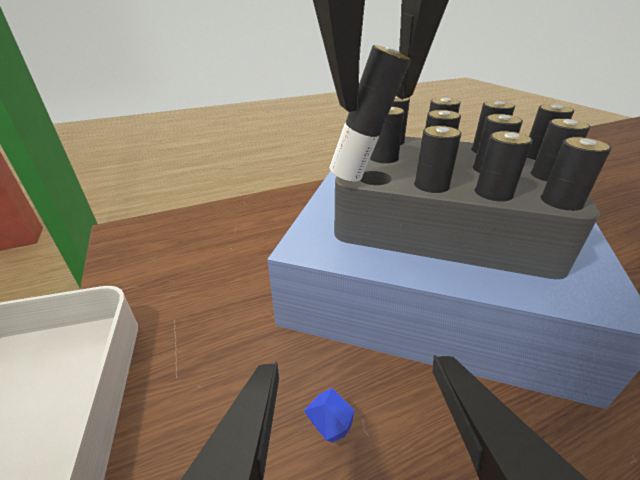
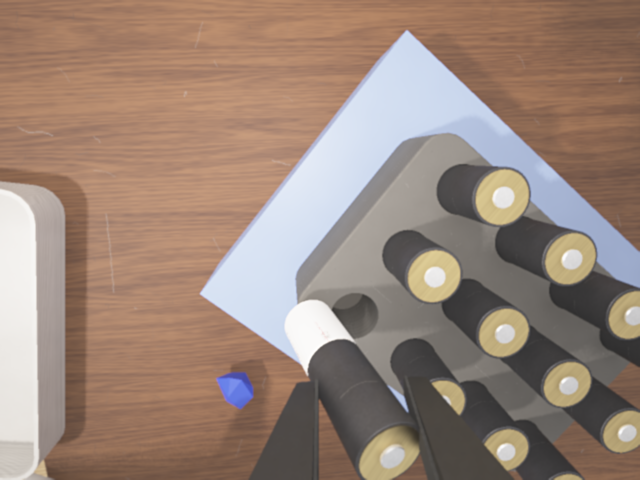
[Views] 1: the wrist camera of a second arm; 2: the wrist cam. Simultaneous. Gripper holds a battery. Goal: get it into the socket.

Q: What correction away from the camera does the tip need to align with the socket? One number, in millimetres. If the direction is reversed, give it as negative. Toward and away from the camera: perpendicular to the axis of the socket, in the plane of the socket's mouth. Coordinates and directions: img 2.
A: 6.3

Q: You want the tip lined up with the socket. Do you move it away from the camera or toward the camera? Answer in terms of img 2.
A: away

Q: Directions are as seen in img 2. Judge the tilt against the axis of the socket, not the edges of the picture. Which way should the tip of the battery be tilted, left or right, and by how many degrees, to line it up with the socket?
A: Right, 12.6 degrees

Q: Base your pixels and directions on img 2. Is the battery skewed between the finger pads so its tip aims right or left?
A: left

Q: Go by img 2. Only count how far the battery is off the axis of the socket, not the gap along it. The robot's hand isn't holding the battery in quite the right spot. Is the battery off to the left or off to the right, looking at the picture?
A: It's off to the left.

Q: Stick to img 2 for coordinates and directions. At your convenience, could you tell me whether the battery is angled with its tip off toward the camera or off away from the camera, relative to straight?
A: Toward

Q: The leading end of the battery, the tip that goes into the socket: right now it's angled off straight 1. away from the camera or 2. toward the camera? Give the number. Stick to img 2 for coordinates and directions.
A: 2
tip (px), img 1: x=345, y=172
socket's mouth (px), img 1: x=374, y=177
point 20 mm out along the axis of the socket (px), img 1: x=377, y=147
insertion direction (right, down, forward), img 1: [0.01, 0.82, 0.58]
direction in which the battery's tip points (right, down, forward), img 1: [-0.29, 0.76, 0.59]
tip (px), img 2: x=308, y=322
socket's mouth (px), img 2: x=354, y=316
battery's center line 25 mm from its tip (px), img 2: x=330, y=356
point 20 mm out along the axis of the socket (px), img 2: x=362, y=335
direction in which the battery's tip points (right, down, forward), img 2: [-0.34, -0.33, 0.88]
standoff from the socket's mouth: 6.8 mm
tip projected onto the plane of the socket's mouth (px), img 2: x=307, y=315
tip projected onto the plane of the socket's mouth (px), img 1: x=345, y=182

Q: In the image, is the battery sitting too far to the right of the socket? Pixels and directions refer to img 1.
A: No

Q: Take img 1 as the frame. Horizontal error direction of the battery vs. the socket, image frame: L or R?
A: L

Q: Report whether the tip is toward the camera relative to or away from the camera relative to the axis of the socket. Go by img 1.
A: toward

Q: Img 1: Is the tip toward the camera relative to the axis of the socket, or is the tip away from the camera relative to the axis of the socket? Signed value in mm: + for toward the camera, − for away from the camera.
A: 9.0
